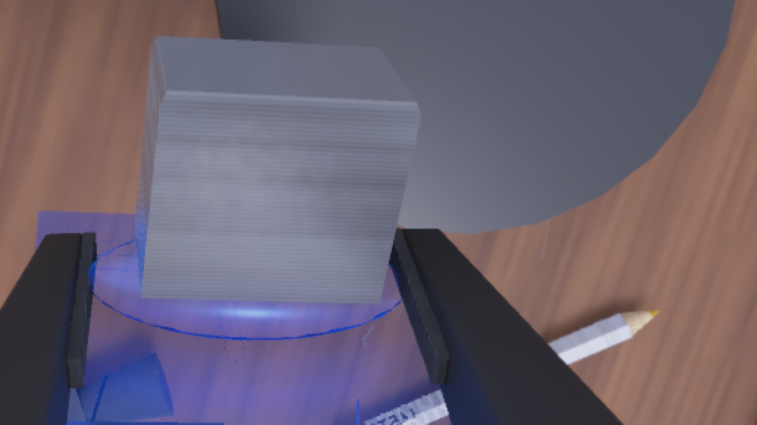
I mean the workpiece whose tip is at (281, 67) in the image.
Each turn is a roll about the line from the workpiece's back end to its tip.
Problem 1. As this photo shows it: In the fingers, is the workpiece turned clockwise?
no
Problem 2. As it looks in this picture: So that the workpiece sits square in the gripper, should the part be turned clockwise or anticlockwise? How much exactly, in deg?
clockwise, 4 deg
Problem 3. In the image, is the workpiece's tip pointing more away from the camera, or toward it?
toward
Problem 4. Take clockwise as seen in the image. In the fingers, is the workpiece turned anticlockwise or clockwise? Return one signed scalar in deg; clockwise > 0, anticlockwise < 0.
-4
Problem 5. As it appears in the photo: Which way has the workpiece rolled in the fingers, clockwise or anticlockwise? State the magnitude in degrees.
anticlockwise, 4 deg
